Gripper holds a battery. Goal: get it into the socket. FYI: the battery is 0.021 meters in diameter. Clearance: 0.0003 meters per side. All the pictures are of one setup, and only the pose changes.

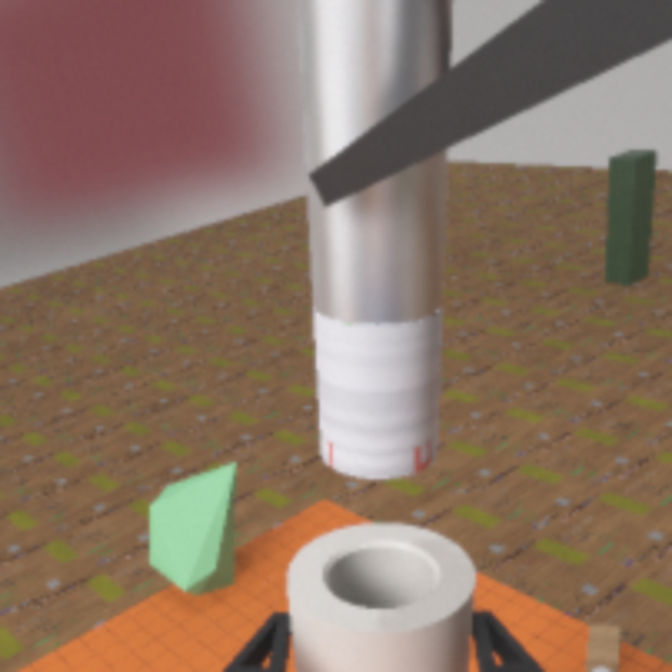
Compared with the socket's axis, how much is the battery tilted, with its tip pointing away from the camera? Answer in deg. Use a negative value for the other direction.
0
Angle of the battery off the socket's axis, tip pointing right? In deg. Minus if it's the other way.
0

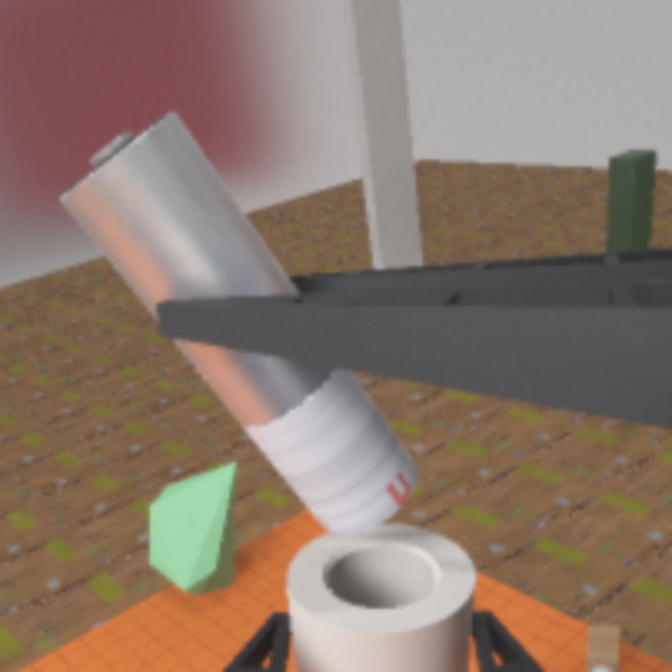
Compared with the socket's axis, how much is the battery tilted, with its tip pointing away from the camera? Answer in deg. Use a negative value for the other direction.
+2
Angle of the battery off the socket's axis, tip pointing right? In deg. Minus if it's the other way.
+31

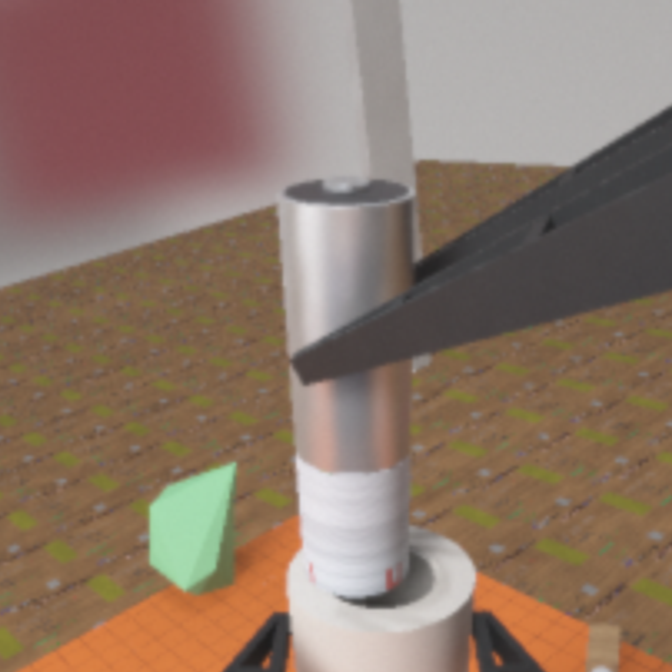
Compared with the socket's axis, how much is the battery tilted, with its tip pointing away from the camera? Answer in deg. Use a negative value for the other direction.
0
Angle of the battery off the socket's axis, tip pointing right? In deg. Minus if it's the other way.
0

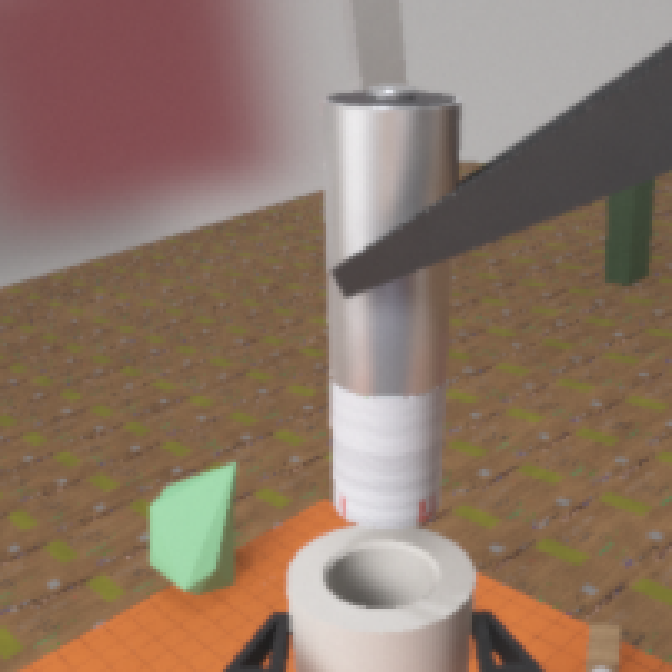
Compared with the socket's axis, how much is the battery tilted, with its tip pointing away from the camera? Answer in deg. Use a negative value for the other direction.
+1
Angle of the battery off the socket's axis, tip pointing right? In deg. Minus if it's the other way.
-1

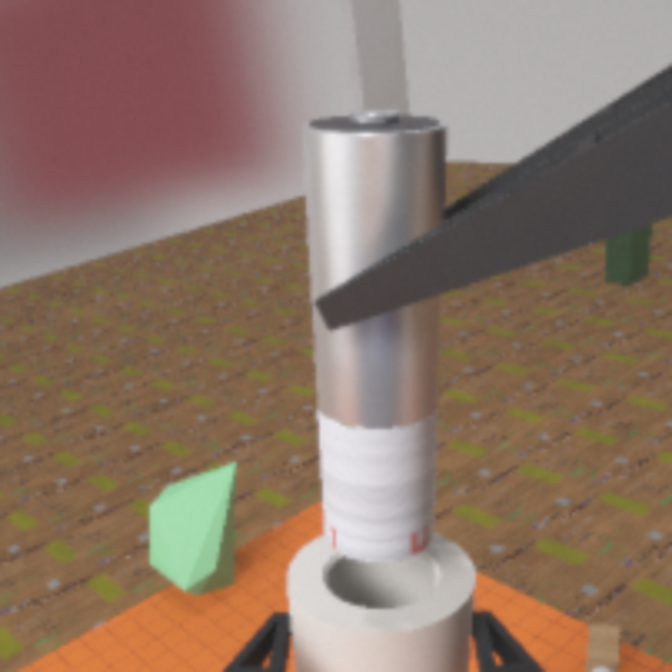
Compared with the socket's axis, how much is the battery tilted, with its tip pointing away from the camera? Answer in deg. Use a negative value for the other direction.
0
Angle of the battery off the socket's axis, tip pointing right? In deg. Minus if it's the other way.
0

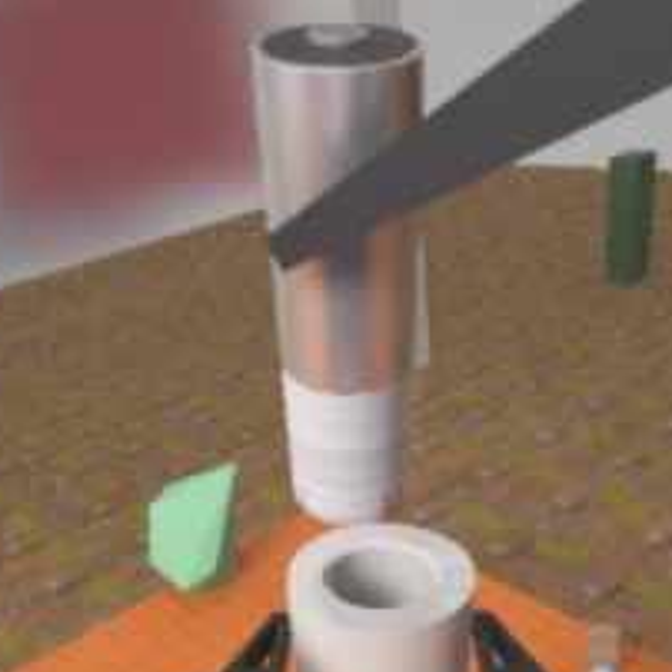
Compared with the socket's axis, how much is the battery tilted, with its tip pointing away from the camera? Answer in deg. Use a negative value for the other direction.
+11
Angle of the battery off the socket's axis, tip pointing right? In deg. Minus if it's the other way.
0

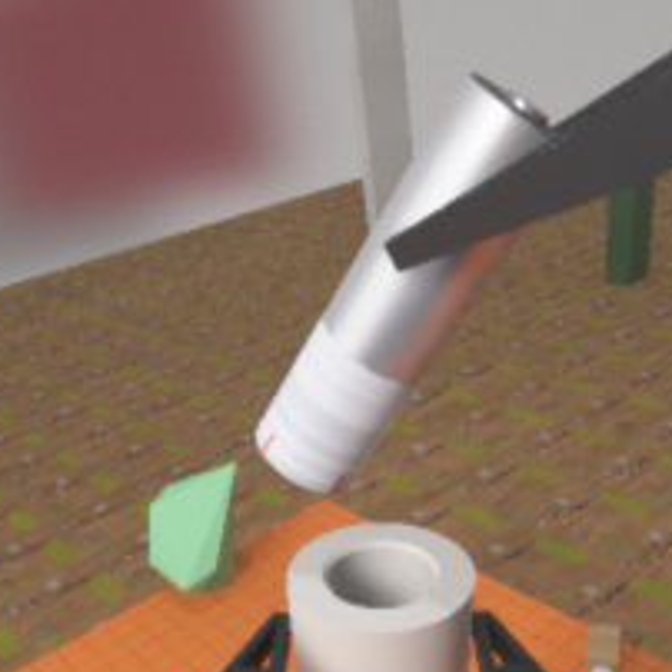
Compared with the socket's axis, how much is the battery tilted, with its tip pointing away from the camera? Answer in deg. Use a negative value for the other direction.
+7
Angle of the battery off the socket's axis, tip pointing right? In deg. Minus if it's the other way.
-31

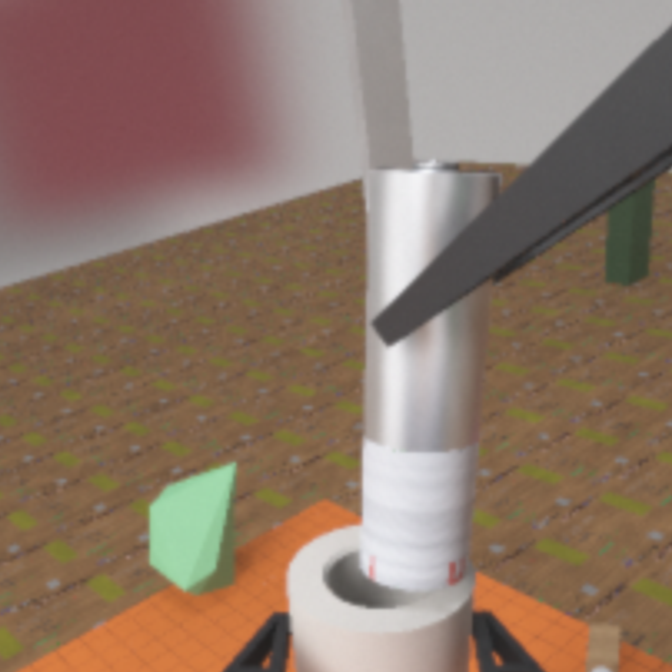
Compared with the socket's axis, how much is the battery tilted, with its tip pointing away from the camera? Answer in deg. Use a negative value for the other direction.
-9
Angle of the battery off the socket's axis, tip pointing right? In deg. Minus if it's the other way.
-2
